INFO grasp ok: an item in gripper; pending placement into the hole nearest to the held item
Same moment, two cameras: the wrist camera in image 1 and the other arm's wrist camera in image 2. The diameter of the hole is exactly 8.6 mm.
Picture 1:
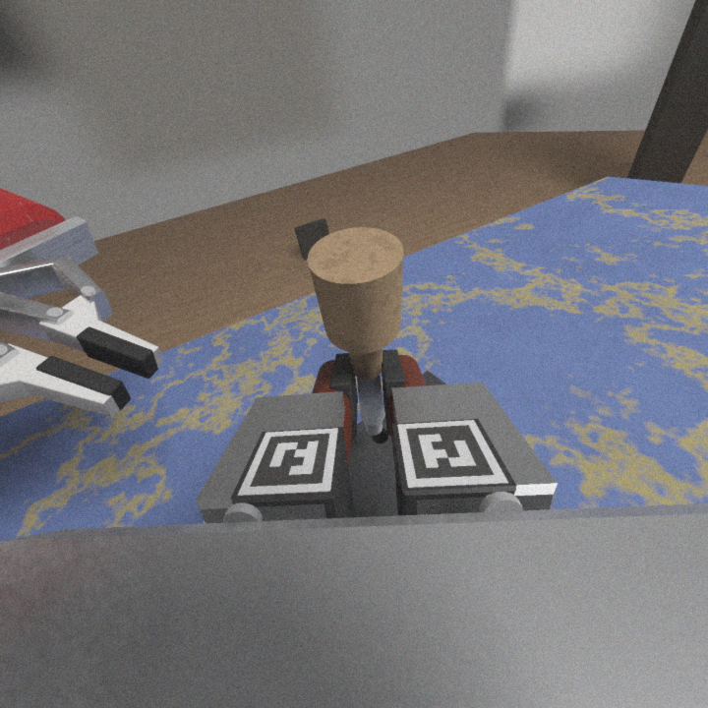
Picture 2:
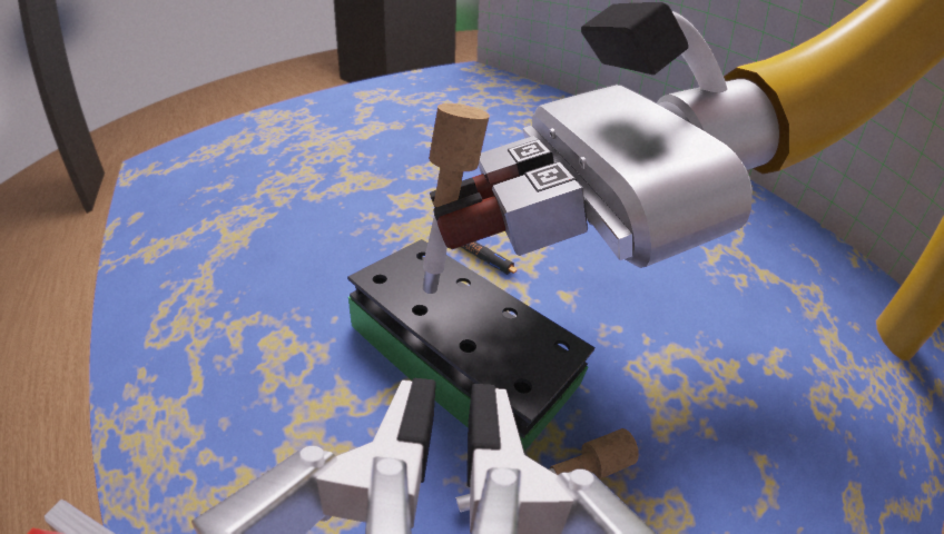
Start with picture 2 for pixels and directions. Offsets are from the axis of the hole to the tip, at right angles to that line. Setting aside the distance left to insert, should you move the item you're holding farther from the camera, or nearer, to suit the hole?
Farther
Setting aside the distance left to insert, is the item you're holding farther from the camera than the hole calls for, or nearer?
Nearer
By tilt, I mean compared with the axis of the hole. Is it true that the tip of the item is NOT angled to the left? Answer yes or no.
no
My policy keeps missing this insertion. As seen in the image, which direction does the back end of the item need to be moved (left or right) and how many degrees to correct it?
Left, 5.8 degrees
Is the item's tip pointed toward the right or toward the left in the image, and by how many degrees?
Toward the left, 5.8°
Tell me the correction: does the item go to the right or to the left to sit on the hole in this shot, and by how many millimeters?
To the left, 5 millimeters
